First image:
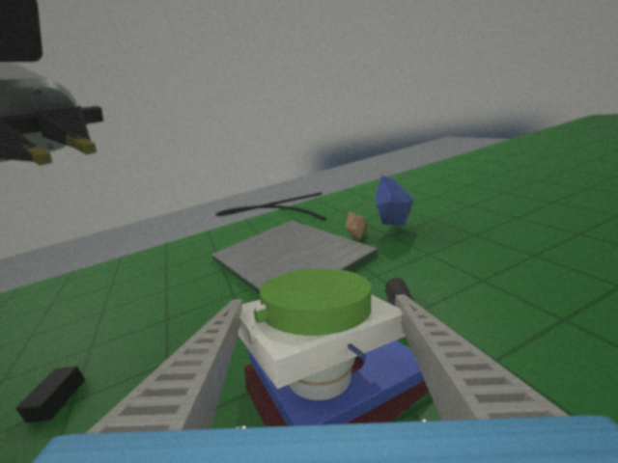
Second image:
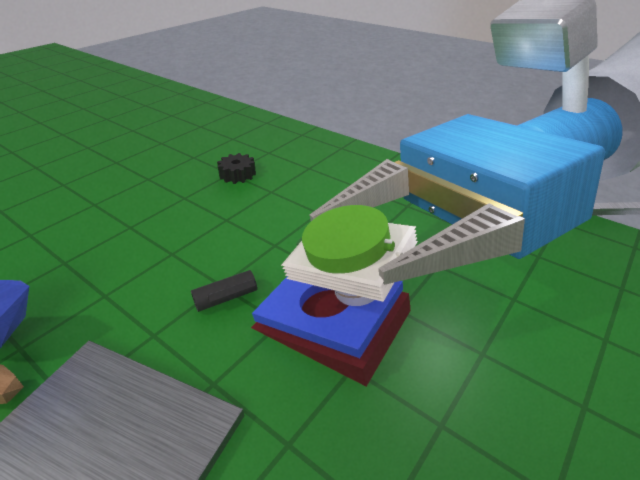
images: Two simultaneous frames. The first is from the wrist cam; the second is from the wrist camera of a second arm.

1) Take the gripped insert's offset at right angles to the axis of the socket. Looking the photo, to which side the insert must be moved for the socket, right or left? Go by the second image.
Left
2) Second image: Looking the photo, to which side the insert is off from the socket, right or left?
Right
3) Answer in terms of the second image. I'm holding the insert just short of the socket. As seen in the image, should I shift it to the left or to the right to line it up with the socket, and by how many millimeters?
To the left, 20.1 mm
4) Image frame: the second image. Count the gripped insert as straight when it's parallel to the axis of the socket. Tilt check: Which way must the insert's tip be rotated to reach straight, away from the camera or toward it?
The tip must be rotated 3° toward the camera.
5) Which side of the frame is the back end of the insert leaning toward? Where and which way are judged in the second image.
Left
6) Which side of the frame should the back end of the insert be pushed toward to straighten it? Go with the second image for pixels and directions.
Right
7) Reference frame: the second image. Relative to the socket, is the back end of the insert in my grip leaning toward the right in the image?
No
